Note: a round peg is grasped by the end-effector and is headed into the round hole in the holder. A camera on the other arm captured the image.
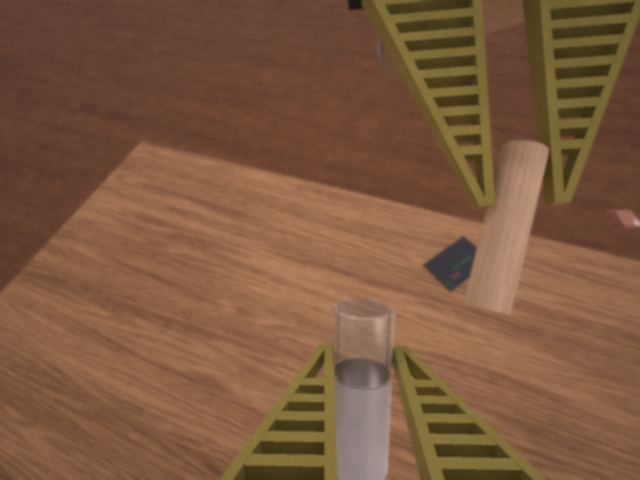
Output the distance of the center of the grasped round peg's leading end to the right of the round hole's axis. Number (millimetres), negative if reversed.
33.1

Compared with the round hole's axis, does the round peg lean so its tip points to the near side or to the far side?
Near side

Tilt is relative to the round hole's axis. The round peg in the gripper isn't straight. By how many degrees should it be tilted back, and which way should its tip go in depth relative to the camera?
17°, tip away from the camera

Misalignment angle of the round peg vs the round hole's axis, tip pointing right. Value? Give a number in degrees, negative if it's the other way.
-10

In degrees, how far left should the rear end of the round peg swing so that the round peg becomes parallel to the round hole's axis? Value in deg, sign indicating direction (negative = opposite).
10
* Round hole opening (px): [363, 307]
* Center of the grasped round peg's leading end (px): [486, 308]
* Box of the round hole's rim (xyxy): [338, 299, 390, 316]
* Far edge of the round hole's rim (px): [368, 299]
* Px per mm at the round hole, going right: 3.4
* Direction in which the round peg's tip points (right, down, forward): [-0.26, 0.96, -0.07]
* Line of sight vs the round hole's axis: 70°
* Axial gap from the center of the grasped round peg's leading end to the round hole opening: 2.2 mm
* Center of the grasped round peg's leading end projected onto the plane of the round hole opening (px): [485, 316]
